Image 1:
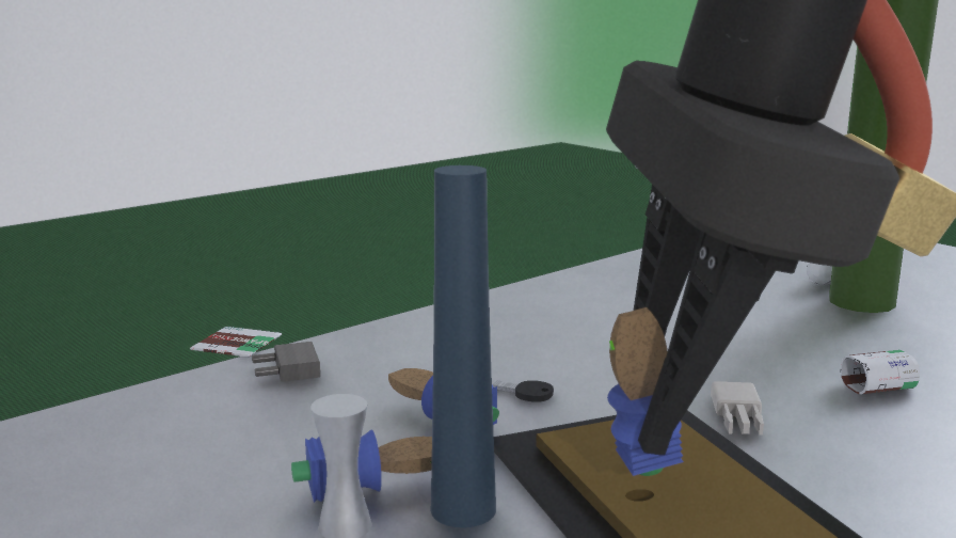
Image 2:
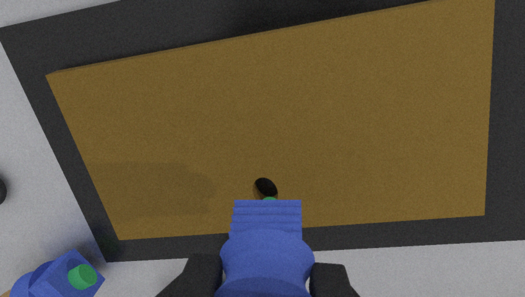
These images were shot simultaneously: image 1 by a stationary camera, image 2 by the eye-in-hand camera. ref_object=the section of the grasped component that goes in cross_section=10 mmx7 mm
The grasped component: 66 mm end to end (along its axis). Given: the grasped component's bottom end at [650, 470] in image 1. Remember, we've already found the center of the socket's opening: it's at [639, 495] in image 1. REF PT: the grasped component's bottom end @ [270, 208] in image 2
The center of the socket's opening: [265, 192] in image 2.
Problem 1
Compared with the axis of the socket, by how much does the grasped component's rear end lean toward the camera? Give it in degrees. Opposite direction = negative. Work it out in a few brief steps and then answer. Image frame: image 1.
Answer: If it were straight, the grasped component would be seen about 62° from end-on
It's seen about 54° from end-on
Its rear end leans 62 - 54 = 8° toward the camera, so its tip points away from the camera
So: 8
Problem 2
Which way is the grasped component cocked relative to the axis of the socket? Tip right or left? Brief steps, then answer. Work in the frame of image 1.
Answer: Tip at [650, 470]
50 mm back along its center line: [638, 353]
If it were straight, that would be at [657, 345]
The difference has a component of 18.2 px left
At about 2.85 px/mm, that's 18.2 / 2.85 = 6.4 mm
Its rear end leans asin(6.4 / 50) = 7° that way, so its tip points right
So: right
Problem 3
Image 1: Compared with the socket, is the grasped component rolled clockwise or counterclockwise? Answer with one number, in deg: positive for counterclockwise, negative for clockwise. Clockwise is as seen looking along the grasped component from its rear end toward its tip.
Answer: -9
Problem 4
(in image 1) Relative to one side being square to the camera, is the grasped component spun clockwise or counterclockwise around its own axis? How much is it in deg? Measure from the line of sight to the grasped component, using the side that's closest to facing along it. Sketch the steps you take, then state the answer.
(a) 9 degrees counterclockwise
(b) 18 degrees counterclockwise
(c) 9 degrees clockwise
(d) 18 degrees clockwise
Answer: Across its tip, its midline runs from [638, 473] to [662, 466]
Square to the camera, that would run from [637, 470] to [663, 469]
So it's rolled about 18° counterclockwise
So: b
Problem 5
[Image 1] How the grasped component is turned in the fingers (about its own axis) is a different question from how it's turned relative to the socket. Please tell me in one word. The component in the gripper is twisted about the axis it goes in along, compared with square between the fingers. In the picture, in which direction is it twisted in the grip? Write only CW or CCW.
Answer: CCW
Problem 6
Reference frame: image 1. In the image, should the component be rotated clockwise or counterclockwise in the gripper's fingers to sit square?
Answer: clockwise
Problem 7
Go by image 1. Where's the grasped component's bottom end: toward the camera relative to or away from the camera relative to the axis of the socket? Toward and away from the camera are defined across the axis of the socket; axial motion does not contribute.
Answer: toward
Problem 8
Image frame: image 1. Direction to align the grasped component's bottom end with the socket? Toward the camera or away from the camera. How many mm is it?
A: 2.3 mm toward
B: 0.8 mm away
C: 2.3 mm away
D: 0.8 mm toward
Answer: C
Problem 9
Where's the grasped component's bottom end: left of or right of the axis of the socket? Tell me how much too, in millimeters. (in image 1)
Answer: 3.5 mm right
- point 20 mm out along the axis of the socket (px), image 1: [642, 447]
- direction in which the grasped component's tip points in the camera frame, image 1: [0.15, 0.91, 0.39]
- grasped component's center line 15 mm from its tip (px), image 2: [267, 248]
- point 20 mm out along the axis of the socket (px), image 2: [255, 230]
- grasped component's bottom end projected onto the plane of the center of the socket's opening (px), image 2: [275, 186]
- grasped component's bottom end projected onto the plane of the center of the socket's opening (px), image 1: [648, 499]
